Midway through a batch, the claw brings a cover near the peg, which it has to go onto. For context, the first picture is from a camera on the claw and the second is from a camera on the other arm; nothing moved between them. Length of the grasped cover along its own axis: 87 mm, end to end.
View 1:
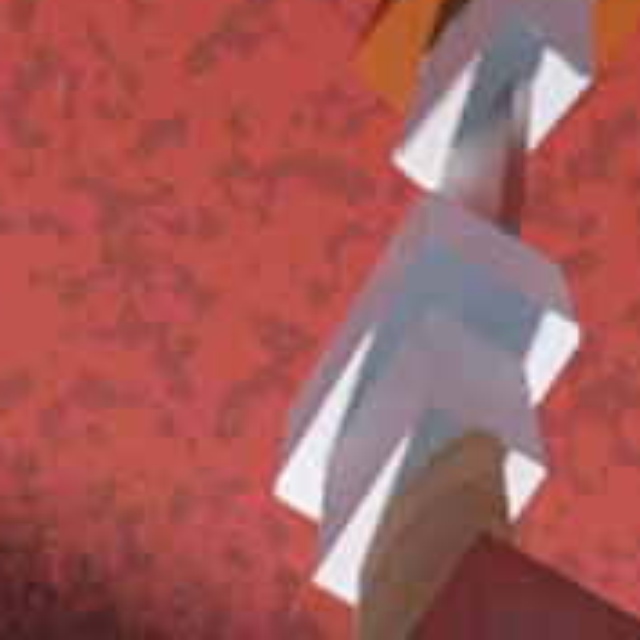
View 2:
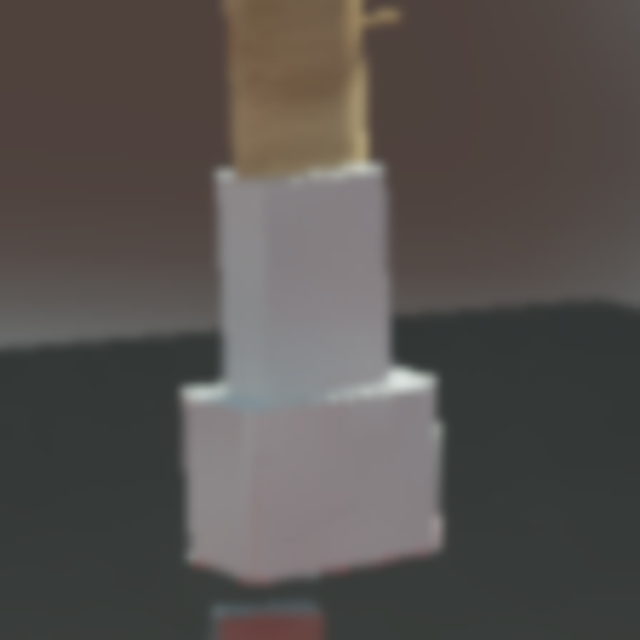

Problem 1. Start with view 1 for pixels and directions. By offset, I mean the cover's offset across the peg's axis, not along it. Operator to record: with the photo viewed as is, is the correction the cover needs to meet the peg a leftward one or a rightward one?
Rightward
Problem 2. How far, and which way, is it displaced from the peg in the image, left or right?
2.0 mm left
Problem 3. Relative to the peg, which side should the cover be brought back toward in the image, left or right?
Right
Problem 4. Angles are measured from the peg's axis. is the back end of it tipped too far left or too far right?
right
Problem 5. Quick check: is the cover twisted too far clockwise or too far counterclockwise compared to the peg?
counterclockwise
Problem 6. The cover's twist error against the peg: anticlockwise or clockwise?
The twist error is anticlockwise.
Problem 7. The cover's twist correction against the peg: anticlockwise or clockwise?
The twist correction is clockwise.
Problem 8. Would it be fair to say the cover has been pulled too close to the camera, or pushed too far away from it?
pushed
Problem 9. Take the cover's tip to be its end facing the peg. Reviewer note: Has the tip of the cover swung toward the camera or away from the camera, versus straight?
The tip has swung 4° away from the camera.
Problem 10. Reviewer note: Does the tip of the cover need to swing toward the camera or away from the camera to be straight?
The tip needs to swing 4° toward the camera.
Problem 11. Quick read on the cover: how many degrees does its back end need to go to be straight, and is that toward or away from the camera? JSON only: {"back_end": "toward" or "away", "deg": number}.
{"back_end": "away", "deg": 4}
